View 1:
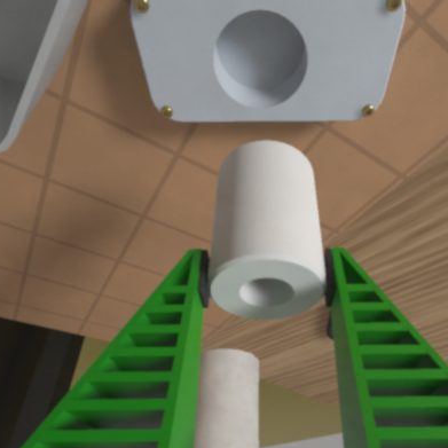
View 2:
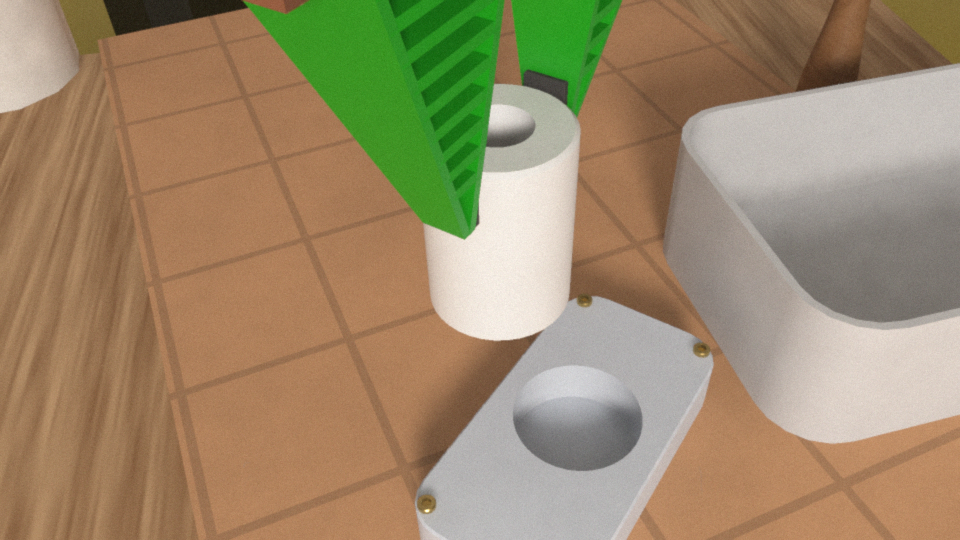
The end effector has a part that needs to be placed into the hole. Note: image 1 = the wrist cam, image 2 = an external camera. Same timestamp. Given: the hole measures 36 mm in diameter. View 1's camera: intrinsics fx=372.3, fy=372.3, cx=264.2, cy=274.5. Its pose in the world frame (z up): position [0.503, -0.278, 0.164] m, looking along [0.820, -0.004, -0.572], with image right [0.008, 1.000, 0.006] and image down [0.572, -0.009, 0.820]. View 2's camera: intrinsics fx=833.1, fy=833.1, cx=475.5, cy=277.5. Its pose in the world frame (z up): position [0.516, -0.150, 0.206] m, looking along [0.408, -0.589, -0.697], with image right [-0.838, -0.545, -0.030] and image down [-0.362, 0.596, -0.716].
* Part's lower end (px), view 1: (265, 181)
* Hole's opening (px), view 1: (260, 64)
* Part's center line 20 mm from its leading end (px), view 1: (266, 220)
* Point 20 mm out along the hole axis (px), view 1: (260, 92)
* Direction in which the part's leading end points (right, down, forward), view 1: [0.00, -0.82, 0.57]
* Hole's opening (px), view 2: (577, 415)
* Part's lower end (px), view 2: (499, 288)
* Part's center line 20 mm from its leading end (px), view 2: (498, 229)
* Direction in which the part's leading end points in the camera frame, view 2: [0.03, 0.72, 0.70]
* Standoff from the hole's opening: 39 mm
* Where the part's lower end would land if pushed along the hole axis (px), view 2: (500, 383)
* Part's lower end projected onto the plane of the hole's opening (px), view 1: (265, 121)

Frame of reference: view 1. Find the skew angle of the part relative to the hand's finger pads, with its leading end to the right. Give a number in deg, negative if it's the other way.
0

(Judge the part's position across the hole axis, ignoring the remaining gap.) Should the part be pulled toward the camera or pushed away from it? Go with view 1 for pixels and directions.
pulled
